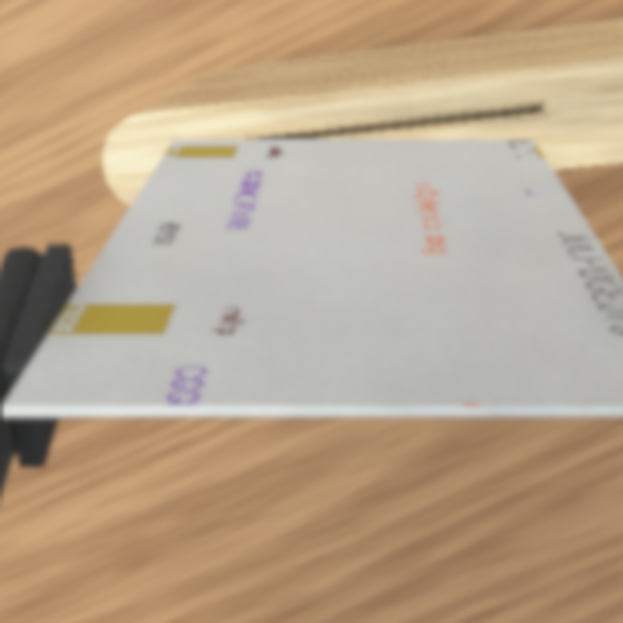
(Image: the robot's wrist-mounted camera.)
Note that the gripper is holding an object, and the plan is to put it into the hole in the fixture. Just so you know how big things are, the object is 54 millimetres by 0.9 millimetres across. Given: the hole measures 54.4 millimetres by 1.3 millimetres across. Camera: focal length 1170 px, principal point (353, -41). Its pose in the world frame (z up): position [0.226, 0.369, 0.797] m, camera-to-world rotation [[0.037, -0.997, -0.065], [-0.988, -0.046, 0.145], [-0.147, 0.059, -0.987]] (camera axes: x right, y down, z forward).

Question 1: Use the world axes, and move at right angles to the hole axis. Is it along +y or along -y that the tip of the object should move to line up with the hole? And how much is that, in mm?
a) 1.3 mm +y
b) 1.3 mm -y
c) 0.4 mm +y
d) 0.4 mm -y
b
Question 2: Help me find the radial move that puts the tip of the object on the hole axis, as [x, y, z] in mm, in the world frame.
[-0.1, -1.3, 0.0]
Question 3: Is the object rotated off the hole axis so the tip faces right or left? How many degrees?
Left, 8°
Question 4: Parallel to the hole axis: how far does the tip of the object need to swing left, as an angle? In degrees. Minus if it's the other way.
-8
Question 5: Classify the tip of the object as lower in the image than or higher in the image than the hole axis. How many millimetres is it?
Higher, 0.2 mm
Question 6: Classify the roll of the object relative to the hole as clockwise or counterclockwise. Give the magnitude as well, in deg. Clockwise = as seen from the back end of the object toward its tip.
Clockwise, 8°
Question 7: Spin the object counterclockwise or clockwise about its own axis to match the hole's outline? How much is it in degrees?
Counterclockwise, 8°
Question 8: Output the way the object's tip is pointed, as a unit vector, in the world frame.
[0.02, 0.15, -0.99]
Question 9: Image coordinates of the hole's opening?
(370, 129)
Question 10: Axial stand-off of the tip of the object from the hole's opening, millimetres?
Hard to tell from nearly end-on: roughly 7 to 27 mm. A look from the side would help.
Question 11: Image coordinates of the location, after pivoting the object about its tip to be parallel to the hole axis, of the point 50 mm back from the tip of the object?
(285, 239)
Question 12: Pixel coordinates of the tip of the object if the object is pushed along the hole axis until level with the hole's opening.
(362, 127)
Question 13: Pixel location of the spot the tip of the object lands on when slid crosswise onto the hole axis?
(361, 143)
